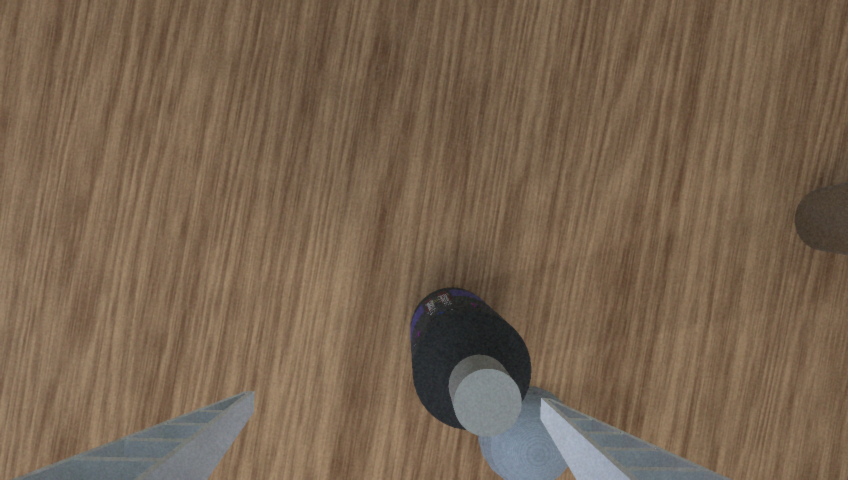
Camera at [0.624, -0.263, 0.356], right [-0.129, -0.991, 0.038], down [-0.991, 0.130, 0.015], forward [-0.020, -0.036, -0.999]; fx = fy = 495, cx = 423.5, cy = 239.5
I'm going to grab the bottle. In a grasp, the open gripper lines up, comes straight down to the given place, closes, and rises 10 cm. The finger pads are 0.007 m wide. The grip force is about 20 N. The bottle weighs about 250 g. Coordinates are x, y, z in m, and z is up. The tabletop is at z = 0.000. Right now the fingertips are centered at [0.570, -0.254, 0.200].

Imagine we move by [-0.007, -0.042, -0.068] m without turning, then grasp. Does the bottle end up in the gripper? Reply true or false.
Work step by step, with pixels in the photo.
Open fingertips: [394, 353] and [591, 358]
Their height above the table: 0.132 m
Way in: clear.
The fingers overlap it by 0.024 m from their tips.
They meet a corner or a slope.
That's too steep for friction to hold.
Answer: false

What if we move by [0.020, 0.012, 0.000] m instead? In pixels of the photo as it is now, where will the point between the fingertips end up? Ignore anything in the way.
[353, 348]

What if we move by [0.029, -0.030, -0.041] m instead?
[464, 288]
